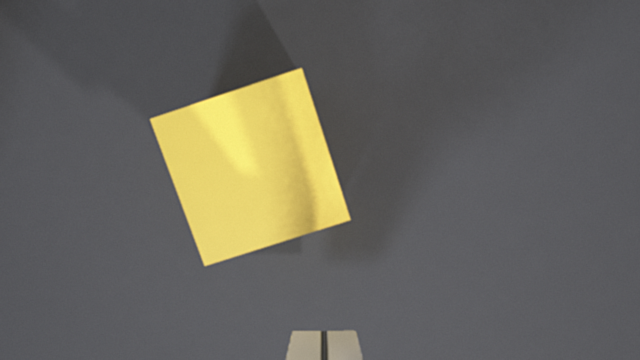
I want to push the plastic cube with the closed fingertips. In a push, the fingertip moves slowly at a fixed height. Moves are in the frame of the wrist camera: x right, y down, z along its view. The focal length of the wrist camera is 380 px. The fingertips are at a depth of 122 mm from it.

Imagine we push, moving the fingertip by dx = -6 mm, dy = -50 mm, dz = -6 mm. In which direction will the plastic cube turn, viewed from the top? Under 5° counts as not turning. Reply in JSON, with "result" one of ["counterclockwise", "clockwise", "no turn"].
{"result": "counterclockwise"}

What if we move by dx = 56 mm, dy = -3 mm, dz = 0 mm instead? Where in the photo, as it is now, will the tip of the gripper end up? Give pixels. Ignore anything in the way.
[497, 339]

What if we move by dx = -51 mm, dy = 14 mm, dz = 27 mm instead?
[192, 354]

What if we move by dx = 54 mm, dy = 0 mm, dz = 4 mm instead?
[487, 343]

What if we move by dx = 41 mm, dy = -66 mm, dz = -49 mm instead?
[541, 117]
